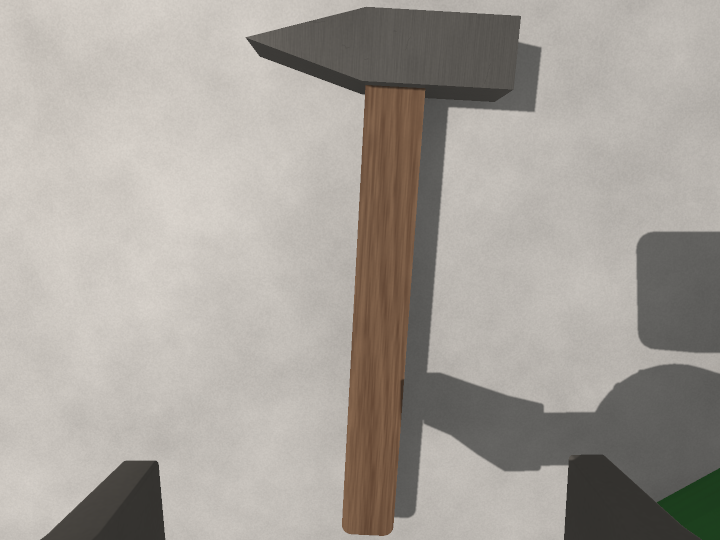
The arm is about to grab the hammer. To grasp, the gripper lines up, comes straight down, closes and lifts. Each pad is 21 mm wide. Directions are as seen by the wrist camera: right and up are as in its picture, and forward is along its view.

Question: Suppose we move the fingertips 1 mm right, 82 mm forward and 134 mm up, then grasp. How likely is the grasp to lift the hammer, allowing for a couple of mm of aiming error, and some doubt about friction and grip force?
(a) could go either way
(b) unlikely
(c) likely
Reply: b

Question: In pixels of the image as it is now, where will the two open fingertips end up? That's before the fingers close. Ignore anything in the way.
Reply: [259, 20] and [470, 17]

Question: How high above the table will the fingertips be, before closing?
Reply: 6 mm

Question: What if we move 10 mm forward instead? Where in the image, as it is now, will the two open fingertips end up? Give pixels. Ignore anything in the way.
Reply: [182, 488] and [545, 483]

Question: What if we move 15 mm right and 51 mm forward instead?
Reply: [285, 424] and [542, 421]
